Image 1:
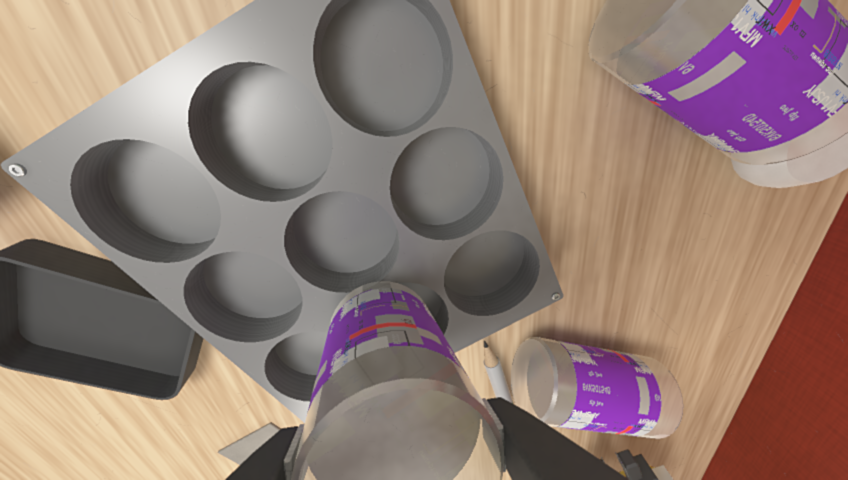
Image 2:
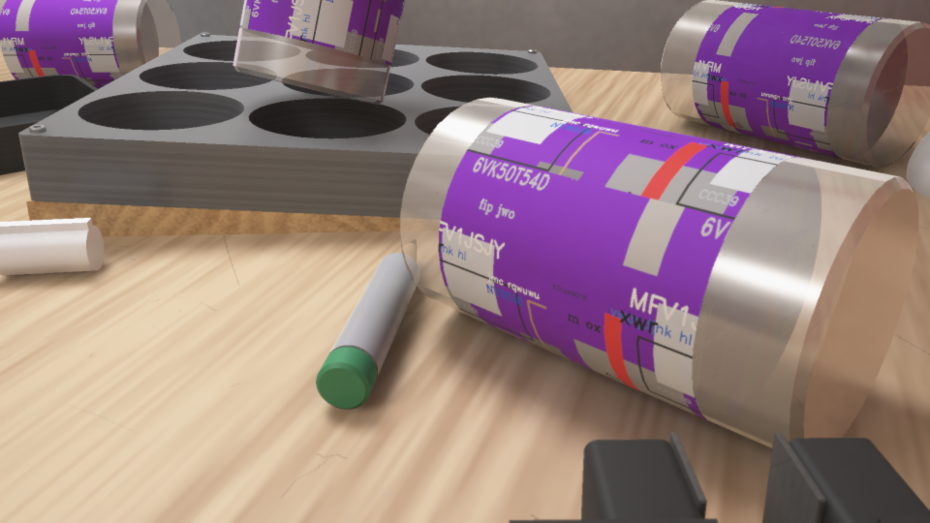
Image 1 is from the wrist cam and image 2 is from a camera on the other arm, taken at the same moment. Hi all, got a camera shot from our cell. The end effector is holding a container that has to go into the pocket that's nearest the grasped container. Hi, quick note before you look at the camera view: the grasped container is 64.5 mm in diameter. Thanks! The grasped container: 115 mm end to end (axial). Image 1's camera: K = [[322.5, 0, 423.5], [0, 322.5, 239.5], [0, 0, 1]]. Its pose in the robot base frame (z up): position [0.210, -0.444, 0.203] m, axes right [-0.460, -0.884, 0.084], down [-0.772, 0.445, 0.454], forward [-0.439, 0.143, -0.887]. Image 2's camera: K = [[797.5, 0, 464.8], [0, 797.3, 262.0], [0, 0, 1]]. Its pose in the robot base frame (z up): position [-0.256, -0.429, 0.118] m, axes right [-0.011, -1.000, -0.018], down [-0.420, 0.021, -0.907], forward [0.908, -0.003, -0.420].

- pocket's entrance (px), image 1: [401, 323]
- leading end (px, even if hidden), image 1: [381, 329]
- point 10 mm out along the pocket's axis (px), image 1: [402, 333]
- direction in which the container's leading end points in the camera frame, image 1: [-0.19, -0.13, 0.97]
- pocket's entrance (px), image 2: [328, 116]
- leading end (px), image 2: [308, 88]
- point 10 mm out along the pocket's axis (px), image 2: [328, 93]
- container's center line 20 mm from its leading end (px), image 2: [318, 41]
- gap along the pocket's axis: 9.3 mm
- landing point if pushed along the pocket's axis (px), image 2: [309, 109]
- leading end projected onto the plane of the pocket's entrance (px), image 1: [381, 320]
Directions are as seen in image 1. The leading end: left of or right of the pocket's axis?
left
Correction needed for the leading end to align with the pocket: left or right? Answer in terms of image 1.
right
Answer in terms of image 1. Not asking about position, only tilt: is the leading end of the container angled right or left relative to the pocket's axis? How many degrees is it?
3° left
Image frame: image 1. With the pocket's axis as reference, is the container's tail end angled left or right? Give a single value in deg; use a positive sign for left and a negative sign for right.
-3
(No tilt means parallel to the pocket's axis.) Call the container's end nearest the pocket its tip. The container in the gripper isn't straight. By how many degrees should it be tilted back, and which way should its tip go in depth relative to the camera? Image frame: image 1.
17°, tip toward the camera
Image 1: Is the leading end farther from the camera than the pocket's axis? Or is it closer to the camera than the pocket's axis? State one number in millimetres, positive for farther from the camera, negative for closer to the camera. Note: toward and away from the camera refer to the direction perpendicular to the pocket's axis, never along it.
-4.9
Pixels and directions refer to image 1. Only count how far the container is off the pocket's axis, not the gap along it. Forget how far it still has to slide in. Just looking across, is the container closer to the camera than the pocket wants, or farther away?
closer
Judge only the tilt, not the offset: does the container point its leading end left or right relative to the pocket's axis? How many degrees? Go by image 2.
13° left
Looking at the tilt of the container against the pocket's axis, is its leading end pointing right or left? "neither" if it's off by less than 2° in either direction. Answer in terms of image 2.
left
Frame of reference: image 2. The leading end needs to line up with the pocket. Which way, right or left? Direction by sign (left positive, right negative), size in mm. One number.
-8.0
